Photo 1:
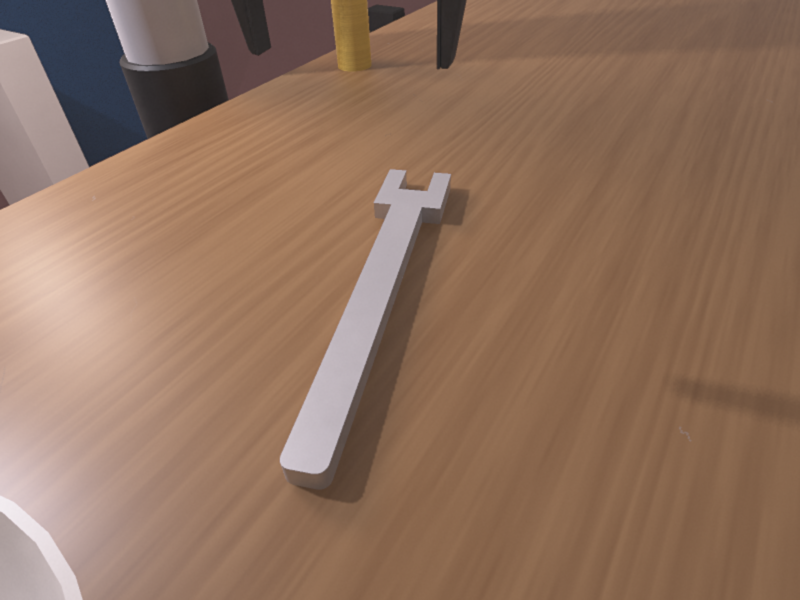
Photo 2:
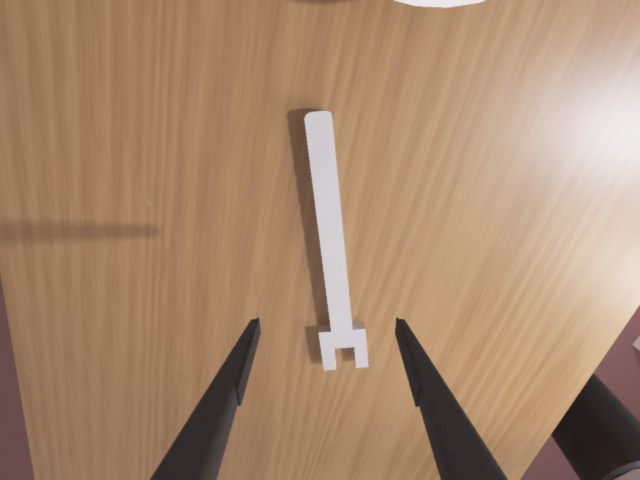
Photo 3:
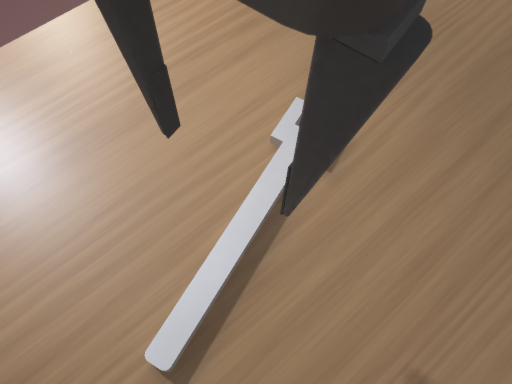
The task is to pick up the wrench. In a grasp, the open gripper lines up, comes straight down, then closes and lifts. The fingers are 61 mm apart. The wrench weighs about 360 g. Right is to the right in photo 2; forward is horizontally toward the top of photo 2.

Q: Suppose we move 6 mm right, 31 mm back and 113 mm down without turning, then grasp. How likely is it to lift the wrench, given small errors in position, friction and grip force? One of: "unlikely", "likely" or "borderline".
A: likely

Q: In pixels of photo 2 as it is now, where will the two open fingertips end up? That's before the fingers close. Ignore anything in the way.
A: (295, 269) and (373, 268)

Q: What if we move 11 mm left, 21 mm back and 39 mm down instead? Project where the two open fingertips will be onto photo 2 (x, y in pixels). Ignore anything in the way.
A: (256, 312) and (361, 312)

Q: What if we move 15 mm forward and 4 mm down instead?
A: (259, 291) and (396, 291)
